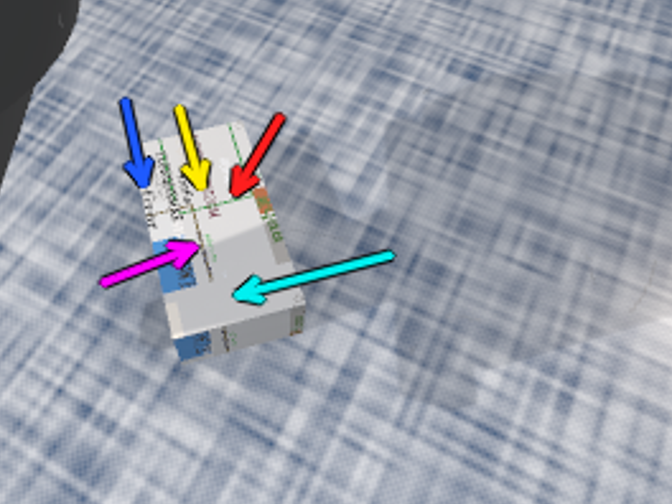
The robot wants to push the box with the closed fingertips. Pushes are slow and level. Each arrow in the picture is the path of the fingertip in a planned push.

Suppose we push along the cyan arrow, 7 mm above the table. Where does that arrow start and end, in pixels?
From (390, 255) to (238, 294)

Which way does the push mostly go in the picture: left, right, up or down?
left

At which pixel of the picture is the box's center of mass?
(213, 235)

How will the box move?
It slides, and turns clockwise by about 25° (seen from above).
